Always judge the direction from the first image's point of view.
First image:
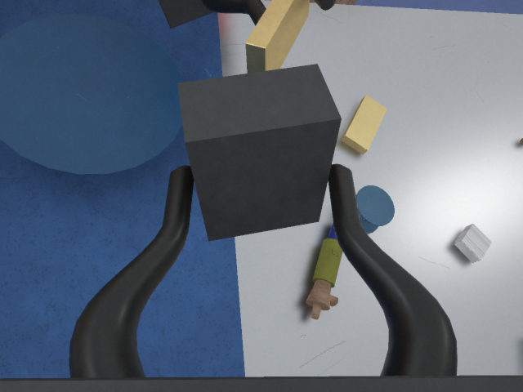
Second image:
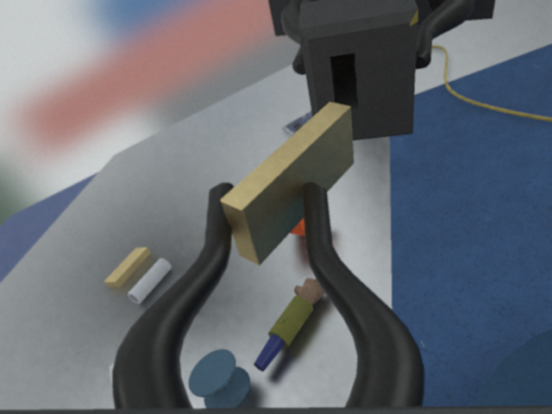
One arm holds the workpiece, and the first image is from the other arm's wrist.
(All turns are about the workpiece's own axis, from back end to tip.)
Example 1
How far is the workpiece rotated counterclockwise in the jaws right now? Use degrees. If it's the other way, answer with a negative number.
-13
